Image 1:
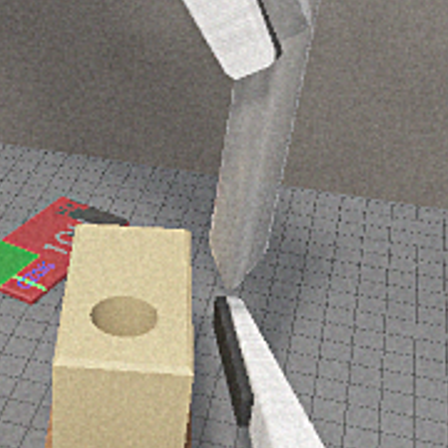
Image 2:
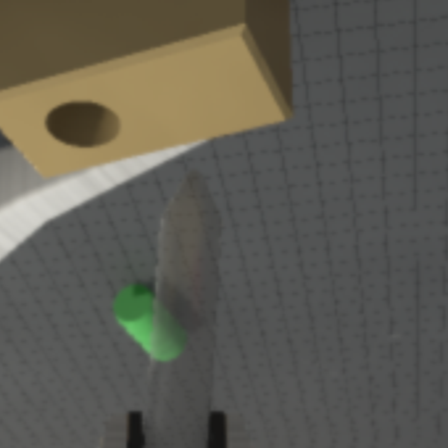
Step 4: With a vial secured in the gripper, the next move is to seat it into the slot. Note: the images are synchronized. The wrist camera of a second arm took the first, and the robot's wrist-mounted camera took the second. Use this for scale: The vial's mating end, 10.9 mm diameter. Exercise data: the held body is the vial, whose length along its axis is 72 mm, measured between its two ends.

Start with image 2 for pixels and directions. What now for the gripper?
Tilt the vial's rear end 3° right and 3° to the near side, pivoting on its tip. Shift the vial 20 mm left and 14 mm to the near side. Then slide it straight in.
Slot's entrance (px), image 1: [124, 316]
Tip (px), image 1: [230, 284]
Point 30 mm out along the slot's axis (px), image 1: [132, 174]
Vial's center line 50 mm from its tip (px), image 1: [274, 45]
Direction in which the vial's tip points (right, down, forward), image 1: [-0.01, 0.74, 0.67]
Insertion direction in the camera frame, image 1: [0.00, 0.79, 0.61]
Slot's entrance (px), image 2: [83, 124]
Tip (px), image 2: [194, 174]
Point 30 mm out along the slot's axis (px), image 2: [77, 279]
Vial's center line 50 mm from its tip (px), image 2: [176, 433]
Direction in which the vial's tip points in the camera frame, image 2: [0.07, -0.94, 0.32]
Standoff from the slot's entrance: 0 mm
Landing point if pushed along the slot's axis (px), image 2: [194, 173]
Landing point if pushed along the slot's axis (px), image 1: [230, 285]
